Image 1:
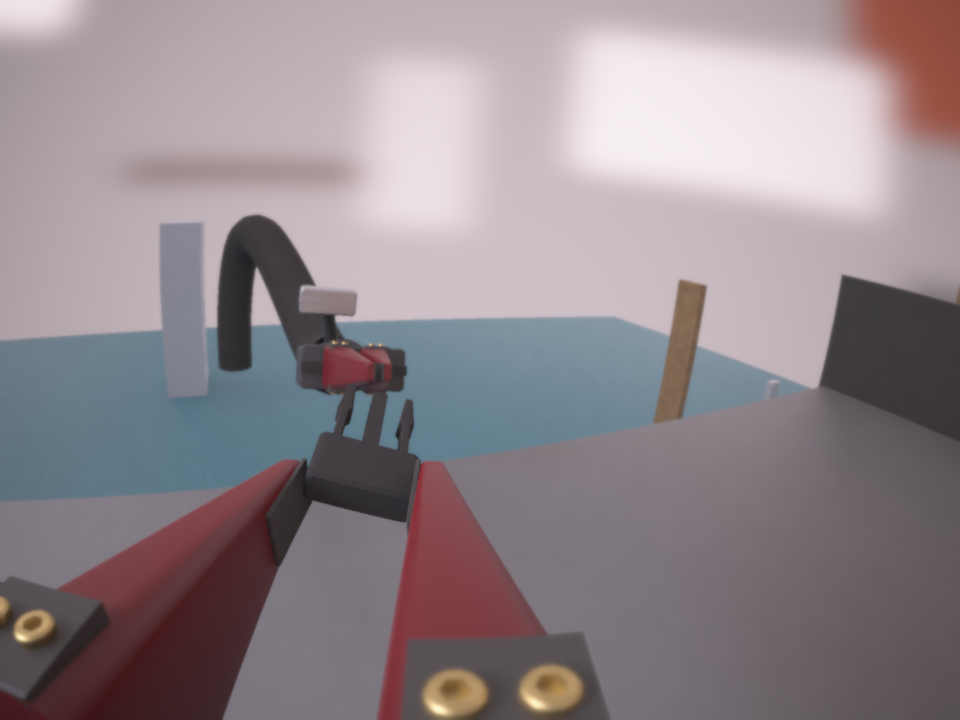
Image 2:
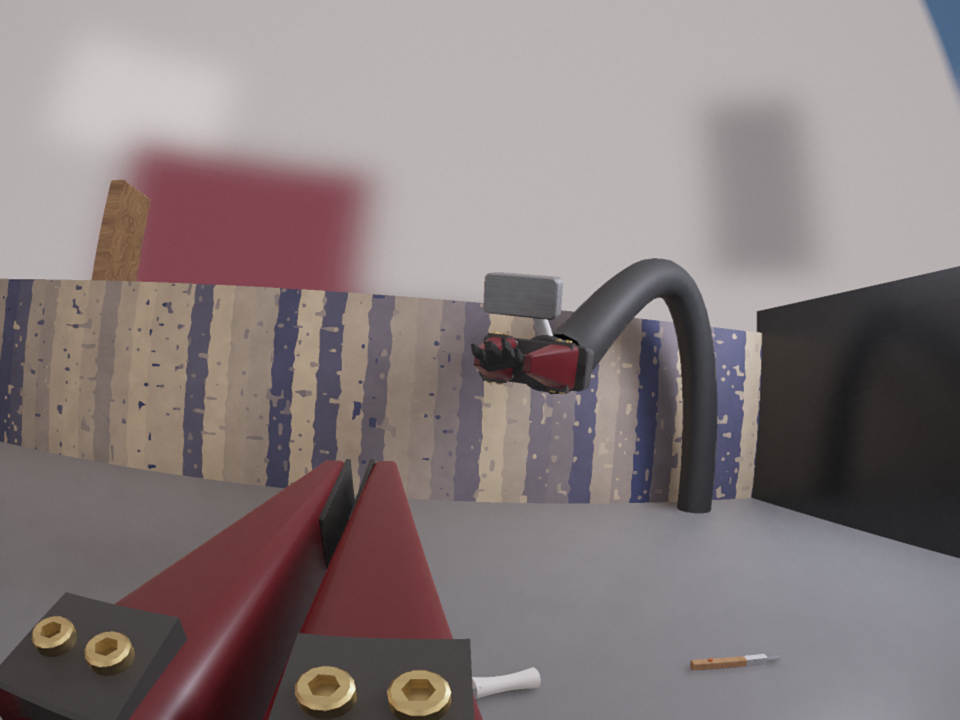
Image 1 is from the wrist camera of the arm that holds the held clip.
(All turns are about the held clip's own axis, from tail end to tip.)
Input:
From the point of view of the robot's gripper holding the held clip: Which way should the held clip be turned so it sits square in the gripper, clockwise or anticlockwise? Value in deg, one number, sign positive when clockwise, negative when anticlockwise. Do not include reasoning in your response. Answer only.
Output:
-18
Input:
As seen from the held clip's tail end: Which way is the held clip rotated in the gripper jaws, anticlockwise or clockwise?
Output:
clockwise
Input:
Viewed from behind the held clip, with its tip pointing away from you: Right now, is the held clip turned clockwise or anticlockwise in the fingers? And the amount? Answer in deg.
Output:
18 degrees clockwise
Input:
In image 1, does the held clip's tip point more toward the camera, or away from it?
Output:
away
